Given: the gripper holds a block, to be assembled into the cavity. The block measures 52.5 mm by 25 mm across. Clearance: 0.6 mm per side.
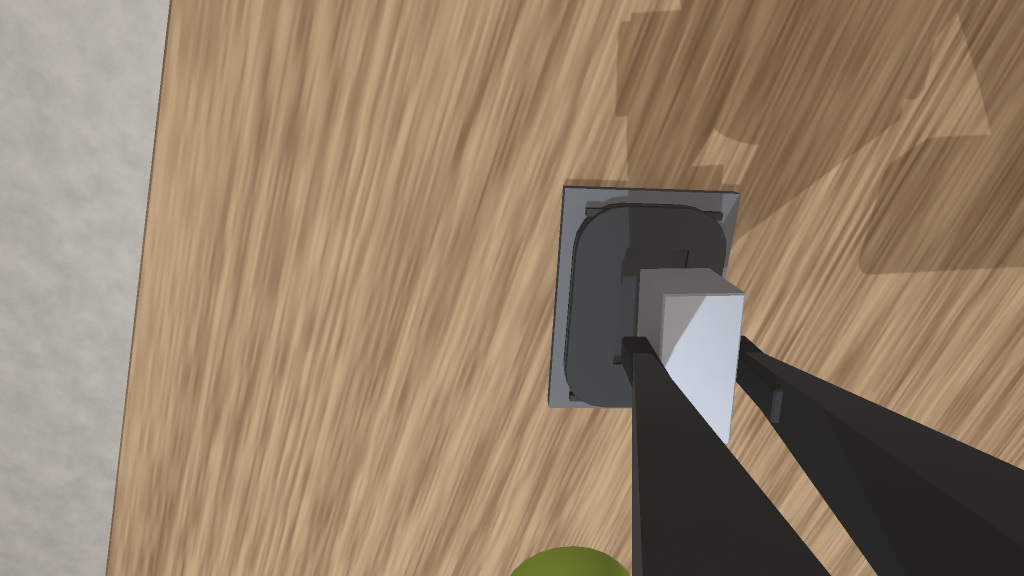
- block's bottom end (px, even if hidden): (669, 334)
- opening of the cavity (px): (649, 309)
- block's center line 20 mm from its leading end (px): (685, 355)
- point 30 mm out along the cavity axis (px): (673, 340)
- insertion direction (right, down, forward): [-0.04, -0.34, 0.94]
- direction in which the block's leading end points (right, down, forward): [0.03, -0.27, 0.96]
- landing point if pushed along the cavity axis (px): (650, 309)

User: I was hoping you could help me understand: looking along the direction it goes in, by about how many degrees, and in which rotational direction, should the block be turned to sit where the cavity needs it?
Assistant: 3° clockwise

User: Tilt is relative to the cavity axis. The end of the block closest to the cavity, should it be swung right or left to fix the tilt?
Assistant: It should be swung left.

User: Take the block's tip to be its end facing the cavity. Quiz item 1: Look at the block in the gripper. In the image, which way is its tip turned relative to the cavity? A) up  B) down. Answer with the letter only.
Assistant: B

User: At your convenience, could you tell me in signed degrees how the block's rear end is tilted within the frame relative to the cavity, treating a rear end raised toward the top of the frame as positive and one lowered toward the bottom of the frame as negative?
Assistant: +4°
